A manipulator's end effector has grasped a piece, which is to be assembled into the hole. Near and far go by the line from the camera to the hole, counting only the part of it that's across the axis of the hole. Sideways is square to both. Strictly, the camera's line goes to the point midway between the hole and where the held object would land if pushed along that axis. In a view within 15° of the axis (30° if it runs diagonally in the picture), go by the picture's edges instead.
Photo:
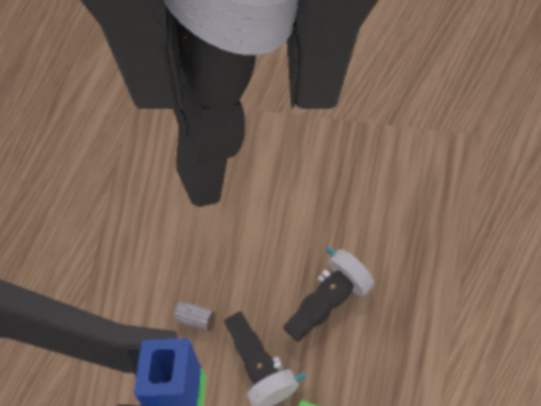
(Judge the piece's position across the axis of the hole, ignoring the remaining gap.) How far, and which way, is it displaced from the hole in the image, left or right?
30.5 mm right
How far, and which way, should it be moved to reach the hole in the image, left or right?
30.5 mm left
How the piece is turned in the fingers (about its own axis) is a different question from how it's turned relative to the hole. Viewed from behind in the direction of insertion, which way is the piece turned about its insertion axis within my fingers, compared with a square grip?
Anticlockwise
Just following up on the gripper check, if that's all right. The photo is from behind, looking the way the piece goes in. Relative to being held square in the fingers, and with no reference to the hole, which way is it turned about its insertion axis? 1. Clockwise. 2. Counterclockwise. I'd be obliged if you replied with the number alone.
2
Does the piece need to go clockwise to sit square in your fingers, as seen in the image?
Yes
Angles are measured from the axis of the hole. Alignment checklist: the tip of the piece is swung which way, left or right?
left
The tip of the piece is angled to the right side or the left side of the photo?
It is angled to the left side.
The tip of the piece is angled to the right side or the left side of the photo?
It is angled to the left side.
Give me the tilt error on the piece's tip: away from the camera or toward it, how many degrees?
Away from the camera, 14°
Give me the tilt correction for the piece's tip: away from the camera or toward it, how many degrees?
Toward the camera, 14°
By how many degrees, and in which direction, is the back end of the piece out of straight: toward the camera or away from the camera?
14°, toward the camera
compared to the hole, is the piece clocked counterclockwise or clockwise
counterclockwise
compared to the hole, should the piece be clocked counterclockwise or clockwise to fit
clockwise
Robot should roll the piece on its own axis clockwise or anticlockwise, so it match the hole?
clockwise
